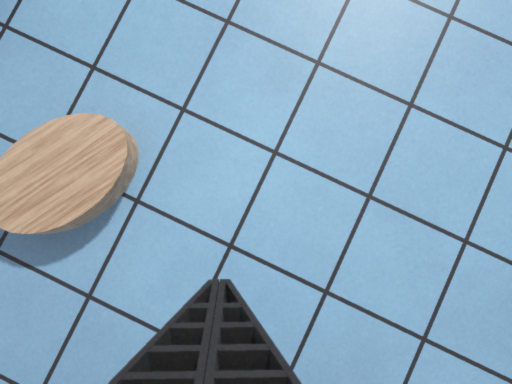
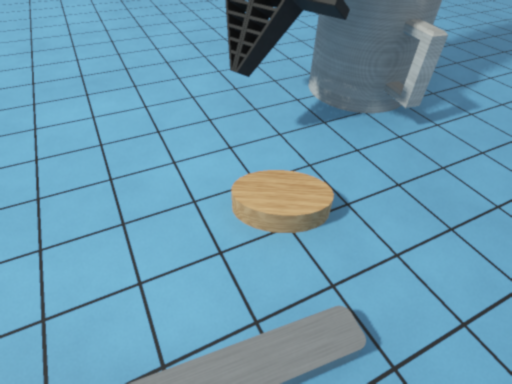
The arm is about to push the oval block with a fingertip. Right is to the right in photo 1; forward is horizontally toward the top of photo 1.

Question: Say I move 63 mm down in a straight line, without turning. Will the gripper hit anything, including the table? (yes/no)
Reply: yes
